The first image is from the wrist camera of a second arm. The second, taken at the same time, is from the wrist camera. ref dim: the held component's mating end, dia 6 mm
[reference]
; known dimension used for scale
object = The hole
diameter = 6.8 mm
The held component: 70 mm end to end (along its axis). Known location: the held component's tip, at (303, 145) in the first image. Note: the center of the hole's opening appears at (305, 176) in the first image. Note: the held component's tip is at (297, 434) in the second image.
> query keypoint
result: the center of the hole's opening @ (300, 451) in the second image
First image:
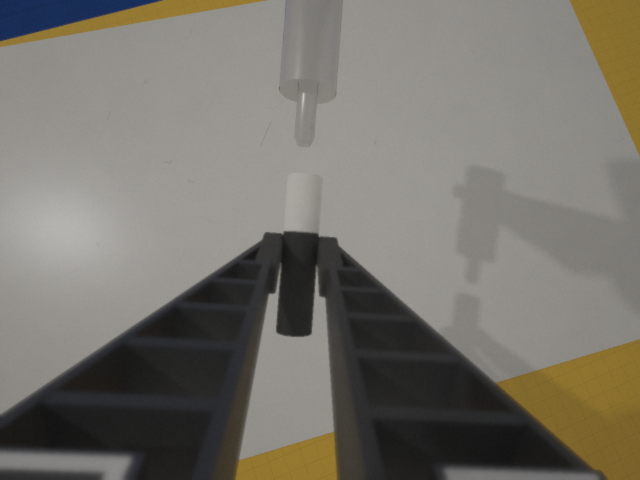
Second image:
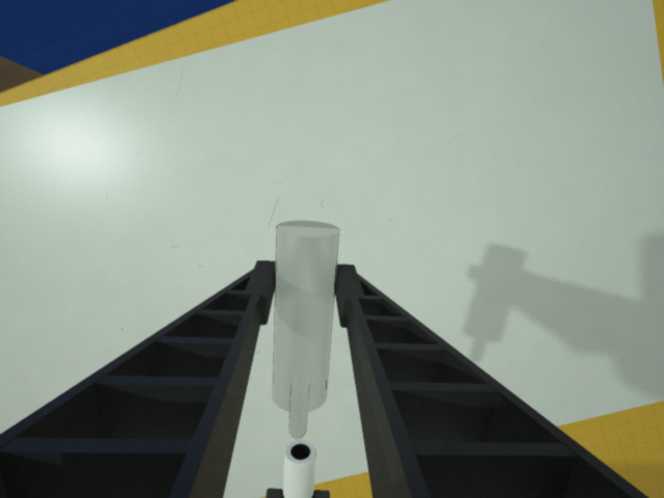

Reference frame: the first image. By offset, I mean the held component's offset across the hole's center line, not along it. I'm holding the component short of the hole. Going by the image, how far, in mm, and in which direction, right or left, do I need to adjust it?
1.3 mm, right
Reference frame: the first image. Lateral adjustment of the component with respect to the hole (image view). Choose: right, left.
Right
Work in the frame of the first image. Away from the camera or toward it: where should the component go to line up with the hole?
Away from it
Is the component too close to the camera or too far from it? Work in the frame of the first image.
Too close
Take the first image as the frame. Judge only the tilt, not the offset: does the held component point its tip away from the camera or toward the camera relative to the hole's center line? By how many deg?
0 degrees
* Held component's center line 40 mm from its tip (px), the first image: (313, 15)
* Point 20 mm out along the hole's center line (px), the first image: (310, 111)
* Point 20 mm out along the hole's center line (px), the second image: (303, 402)
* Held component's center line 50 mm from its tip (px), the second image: (304, 295)
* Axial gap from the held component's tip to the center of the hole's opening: 8.9 mm
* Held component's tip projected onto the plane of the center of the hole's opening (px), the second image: (296, 456)
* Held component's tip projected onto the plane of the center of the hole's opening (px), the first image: (301, 174)
